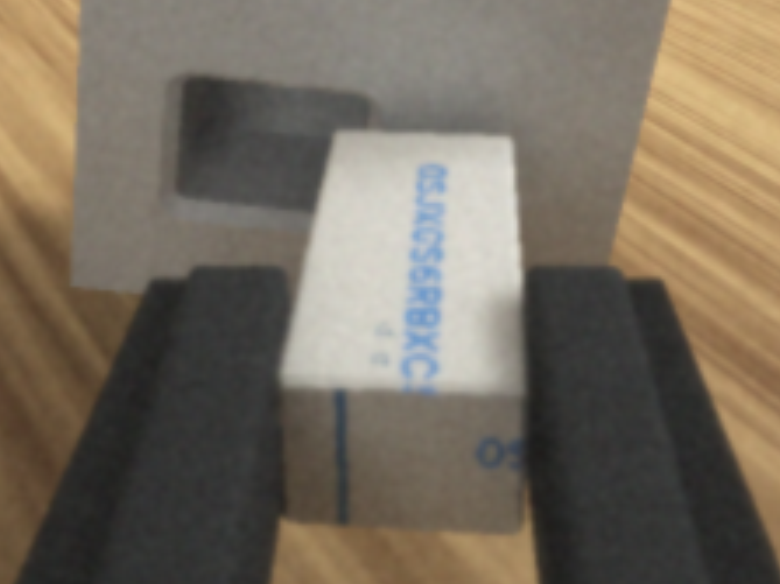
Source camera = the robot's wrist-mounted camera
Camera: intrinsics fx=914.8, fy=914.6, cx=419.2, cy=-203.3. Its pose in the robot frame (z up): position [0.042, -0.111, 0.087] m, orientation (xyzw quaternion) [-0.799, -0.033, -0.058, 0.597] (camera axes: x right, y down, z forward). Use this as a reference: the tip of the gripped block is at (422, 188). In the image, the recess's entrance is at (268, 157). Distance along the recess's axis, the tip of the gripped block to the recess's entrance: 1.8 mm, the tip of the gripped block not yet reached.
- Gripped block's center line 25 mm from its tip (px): (401, 449)
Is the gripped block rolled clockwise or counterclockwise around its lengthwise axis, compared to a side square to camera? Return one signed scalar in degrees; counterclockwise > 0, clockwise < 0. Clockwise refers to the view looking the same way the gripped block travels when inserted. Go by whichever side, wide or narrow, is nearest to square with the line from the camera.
+4
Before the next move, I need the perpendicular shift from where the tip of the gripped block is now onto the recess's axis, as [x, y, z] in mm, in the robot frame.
[-14.2, 0.2, 0.1]
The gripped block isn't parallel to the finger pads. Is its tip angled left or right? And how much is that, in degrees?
Right, 3°
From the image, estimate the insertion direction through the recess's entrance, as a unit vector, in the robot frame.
[0.02, 1.00, 0.00]
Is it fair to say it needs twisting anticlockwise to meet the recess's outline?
No
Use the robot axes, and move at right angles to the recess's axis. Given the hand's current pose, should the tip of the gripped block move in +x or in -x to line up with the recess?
-x
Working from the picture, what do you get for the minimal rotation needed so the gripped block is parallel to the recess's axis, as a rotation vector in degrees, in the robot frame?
[1, 0, 3]
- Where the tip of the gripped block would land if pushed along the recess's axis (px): (422, 175)
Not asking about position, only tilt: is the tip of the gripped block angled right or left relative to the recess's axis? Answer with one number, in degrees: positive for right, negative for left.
+3
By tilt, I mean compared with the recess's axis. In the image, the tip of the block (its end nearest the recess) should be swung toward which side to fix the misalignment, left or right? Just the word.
left
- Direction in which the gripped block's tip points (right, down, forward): [0.05, -0.25, 0.97]
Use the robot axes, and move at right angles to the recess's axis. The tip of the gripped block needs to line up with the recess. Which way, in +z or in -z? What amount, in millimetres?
0 mm
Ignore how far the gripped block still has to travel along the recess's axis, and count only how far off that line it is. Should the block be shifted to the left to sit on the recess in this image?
Yes
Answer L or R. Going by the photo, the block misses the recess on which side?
R
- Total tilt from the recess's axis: 4°
